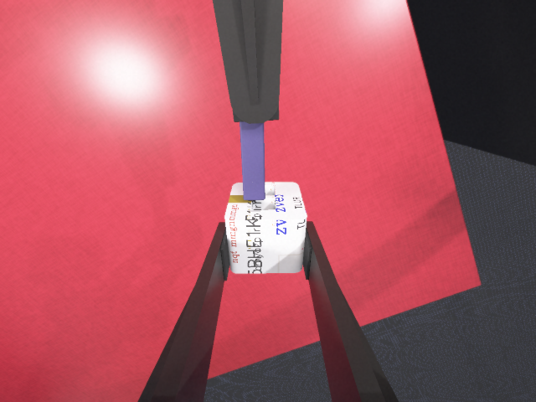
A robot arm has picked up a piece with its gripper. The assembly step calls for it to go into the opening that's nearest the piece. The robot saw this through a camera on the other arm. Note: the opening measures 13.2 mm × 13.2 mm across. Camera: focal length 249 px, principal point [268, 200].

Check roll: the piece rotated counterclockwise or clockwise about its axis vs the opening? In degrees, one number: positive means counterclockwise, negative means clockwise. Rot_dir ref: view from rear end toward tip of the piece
0

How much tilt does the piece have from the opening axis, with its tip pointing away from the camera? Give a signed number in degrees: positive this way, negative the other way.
-7

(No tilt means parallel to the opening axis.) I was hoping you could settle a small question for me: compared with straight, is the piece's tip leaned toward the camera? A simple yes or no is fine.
Yes

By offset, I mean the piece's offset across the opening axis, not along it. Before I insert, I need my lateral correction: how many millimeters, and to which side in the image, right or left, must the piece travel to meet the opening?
4.9 mm, right

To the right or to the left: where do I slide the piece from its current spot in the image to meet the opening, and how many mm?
To the right, 4.9 mm
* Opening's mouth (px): [263, 203]
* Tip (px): [254, 196]
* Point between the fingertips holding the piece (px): [257, 117]
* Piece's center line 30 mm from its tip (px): [252, 141]
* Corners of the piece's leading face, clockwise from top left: [245, 193], [264, 193], [264, 199], [244, 200]
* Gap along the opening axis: 3.2 mm
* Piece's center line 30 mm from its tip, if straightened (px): [253, 142]
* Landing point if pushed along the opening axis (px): [254, 201]
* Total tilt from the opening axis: 7 degrees
